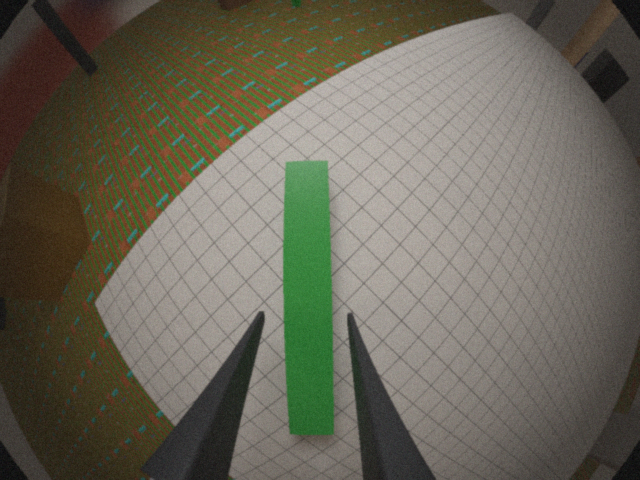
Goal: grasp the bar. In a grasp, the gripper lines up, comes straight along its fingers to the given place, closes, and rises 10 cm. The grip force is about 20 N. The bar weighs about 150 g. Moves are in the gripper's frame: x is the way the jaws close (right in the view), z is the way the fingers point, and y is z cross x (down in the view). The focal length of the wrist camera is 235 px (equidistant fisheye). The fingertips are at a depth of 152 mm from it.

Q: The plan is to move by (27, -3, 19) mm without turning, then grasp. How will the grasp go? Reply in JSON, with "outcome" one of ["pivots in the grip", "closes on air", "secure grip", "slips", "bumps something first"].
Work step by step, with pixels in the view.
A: Open fingertips: (304, 297) and (379, 296)
Their height above the table: 10 mm
Way in: a finger hits the bar at (300, 313).
Answer: {"outcome": "bumps something first"}

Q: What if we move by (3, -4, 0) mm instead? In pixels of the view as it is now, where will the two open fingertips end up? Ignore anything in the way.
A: (269, 311) and (352, 312)

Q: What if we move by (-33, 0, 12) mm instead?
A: (225, 302) and (299, 306)

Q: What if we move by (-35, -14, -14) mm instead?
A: (206, 306) and (292, 312)

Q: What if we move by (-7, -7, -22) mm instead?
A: (245, 326) and (339, 329)

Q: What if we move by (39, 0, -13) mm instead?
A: (321, 329) and (407, 325)

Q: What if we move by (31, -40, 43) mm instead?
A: (311, 240) and (382, 240)
